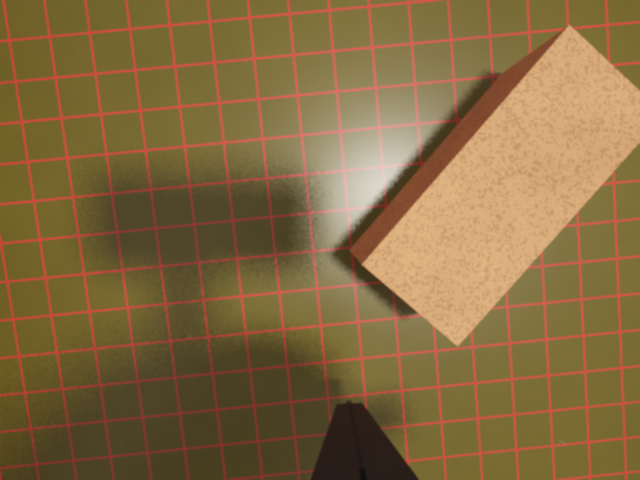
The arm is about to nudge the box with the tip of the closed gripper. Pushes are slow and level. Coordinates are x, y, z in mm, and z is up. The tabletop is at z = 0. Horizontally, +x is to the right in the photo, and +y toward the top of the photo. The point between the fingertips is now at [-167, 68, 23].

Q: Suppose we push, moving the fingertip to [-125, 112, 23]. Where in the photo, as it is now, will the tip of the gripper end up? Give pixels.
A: [478, 281]

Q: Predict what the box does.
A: It slides, and turns counterclockwise by about 15° (seen from above).

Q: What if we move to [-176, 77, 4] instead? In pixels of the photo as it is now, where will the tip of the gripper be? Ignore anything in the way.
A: [321, 364]

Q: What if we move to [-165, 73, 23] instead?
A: [353, 398]
